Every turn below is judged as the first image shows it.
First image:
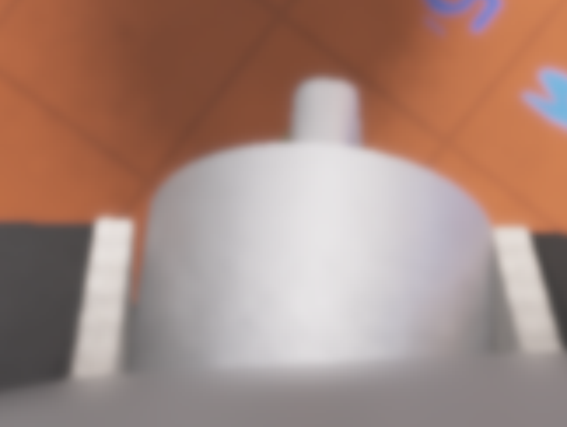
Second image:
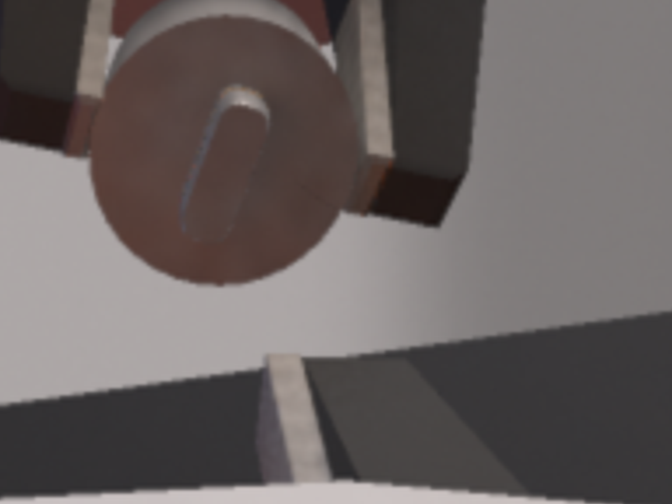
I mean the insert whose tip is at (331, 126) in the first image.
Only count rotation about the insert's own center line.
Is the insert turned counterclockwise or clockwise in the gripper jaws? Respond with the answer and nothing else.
Counterclockwise
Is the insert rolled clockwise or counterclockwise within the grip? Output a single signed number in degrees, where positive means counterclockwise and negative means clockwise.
7
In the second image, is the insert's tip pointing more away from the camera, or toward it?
Toward
